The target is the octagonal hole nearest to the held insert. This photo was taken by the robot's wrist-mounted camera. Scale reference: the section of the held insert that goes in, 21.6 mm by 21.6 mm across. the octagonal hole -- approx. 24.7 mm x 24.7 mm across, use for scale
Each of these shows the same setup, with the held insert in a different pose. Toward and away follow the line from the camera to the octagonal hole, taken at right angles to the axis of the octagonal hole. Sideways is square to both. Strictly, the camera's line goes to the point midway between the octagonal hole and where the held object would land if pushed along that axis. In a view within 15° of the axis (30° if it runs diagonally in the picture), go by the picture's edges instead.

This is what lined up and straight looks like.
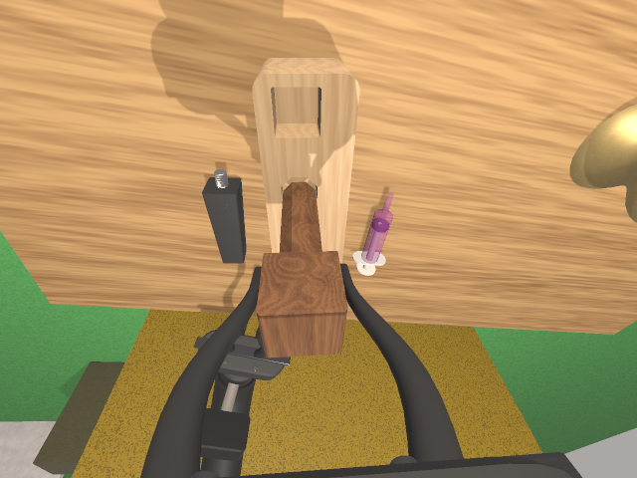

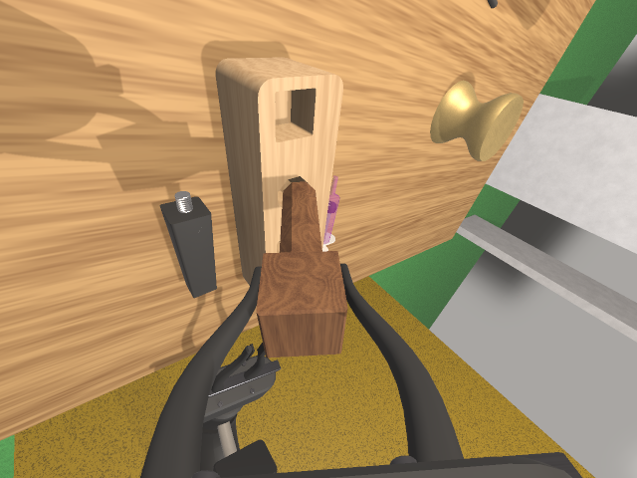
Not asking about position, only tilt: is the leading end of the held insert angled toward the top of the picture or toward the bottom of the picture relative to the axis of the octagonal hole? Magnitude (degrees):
Up, 23.7°
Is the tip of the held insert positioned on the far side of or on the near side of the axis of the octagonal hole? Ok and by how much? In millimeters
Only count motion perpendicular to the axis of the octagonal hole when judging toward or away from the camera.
Near side, 0.8 mm
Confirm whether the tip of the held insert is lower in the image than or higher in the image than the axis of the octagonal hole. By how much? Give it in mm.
Higher, 1.9 mm
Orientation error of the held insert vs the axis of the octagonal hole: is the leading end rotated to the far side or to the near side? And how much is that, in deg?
Far side, 24.9°
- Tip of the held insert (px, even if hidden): x=299, y=195
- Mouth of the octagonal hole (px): x=293, y=193
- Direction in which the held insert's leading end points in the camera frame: [-0.06, -0.65, 0.76]
